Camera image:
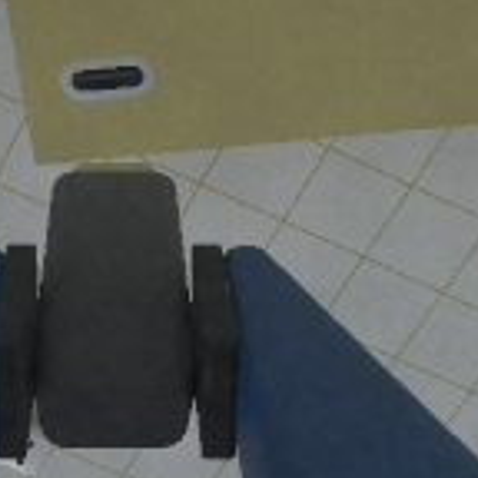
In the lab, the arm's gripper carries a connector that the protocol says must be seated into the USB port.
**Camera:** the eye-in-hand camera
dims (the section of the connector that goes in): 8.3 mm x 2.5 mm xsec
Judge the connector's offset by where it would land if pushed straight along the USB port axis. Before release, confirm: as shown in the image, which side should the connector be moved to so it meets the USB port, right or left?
Left
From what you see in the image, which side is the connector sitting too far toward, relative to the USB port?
The right
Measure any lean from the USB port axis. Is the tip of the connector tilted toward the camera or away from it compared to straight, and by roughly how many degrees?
Away from the camera, 9°
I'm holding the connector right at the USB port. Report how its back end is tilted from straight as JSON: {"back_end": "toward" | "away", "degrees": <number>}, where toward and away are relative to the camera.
{"back_end": "toward", "degrees": 9}
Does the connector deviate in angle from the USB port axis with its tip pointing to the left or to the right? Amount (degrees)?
left, 2°
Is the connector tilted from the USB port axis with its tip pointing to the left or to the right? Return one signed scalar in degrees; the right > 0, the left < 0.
-2
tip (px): (114, 173)
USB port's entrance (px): (107, 78)
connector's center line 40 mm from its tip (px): (114, 357)
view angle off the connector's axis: 20°
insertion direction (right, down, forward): [0.05, -0.47, 0.88]
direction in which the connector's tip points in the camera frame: [0.00, -0.33, 0.94]
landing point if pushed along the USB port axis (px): (124, 79)
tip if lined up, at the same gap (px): (93, 172)
